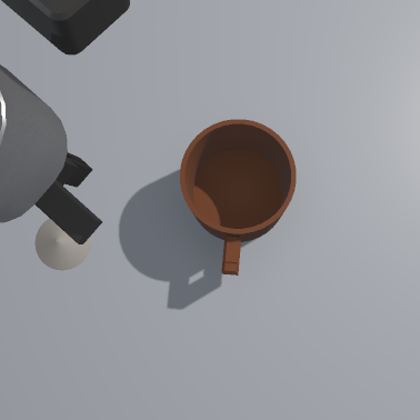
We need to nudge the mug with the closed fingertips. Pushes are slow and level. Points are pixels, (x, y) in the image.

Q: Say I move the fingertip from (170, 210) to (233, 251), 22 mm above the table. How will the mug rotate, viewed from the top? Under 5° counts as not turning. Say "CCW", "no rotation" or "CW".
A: CCW
